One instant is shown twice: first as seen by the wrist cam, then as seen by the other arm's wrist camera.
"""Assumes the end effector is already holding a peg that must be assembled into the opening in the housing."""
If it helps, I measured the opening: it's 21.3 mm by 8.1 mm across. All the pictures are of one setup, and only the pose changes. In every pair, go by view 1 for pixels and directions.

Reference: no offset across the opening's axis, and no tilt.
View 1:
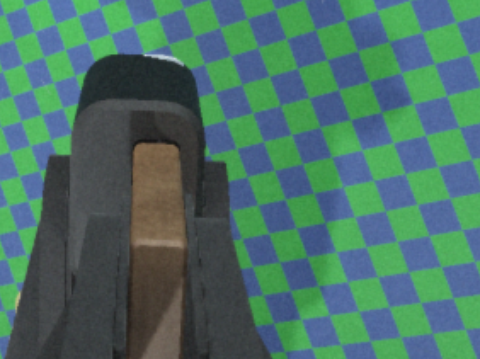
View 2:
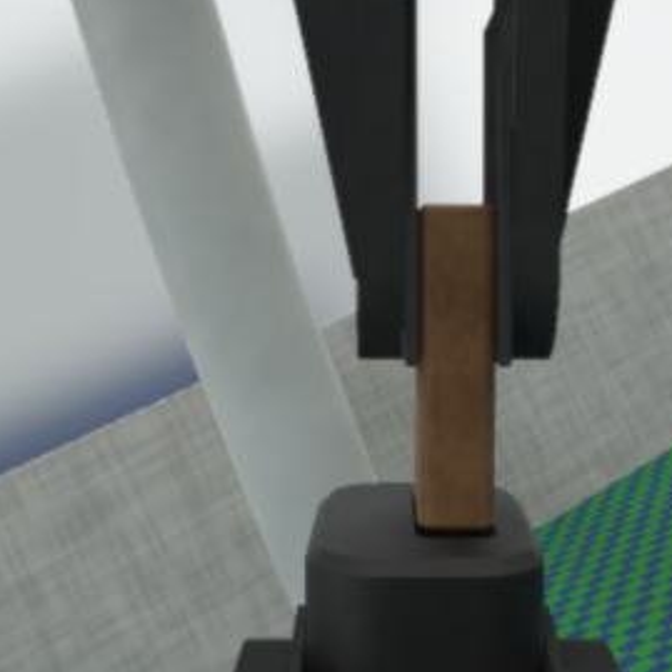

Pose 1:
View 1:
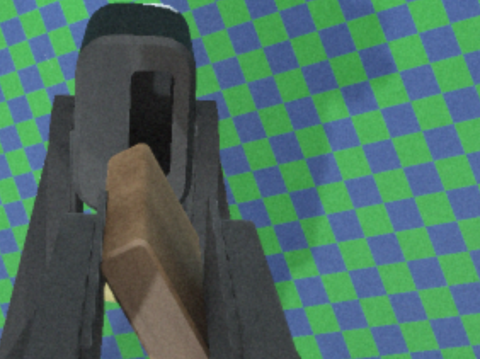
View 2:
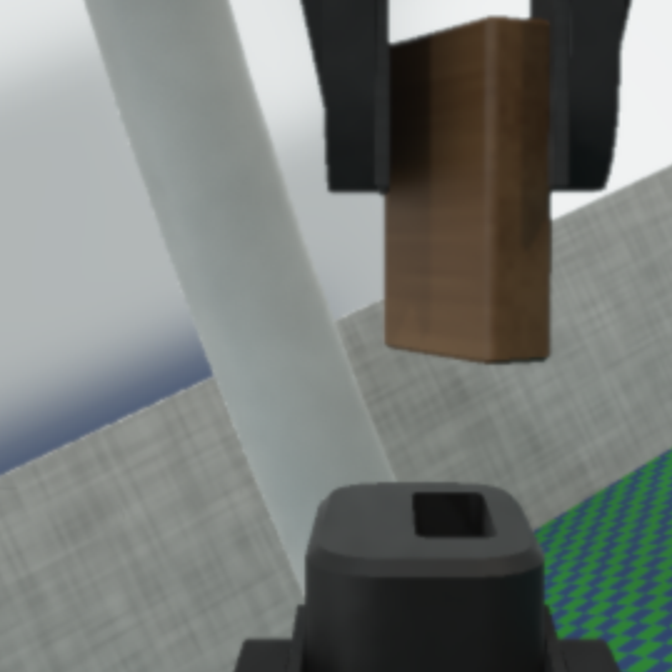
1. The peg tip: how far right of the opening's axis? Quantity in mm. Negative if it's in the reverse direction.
0.4
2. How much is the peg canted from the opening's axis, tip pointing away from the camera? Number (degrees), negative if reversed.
0
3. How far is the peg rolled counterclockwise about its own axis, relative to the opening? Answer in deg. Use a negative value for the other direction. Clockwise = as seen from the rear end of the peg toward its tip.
30
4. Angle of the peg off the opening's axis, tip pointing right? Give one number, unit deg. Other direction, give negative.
0
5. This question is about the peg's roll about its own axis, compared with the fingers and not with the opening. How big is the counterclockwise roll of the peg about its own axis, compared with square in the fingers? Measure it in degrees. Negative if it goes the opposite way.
30
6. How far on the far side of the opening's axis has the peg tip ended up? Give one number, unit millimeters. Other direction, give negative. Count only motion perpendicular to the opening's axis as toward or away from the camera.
6.4
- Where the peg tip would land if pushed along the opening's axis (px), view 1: (153, 156)

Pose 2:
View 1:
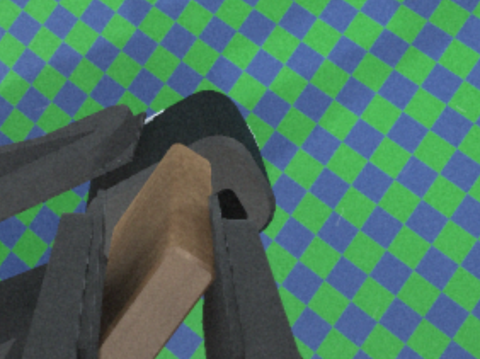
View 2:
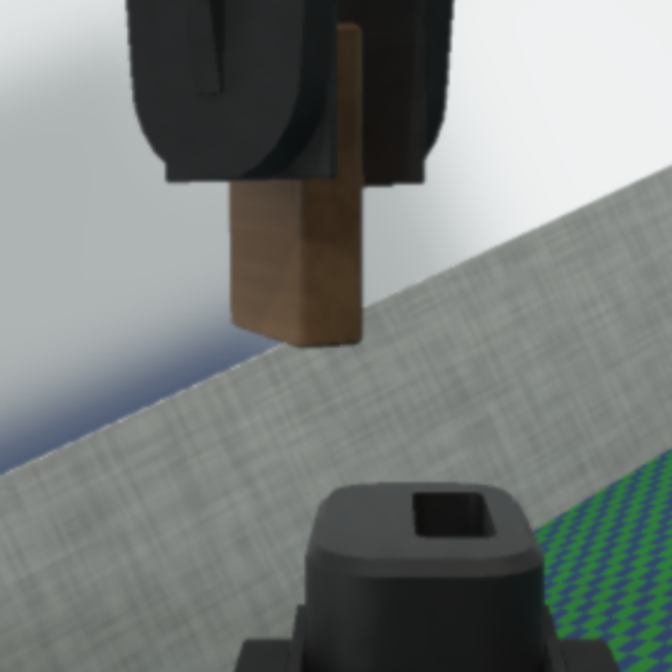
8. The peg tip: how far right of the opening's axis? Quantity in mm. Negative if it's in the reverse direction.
-5.3
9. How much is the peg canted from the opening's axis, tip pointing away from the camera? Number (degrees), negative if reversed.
-1
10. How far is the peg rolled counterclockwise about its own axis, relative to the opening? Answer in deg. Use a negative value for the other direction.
27
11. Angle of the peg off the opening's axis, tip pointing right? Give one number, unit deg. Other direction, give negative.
3
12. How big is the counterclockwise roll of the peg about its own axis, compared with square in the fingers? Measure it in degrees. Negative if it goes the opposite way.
-30
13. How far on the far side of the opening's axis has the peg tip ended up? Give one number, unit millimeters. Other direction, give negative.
-16.1
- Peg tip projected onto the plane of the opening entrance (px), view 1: (159, 151)
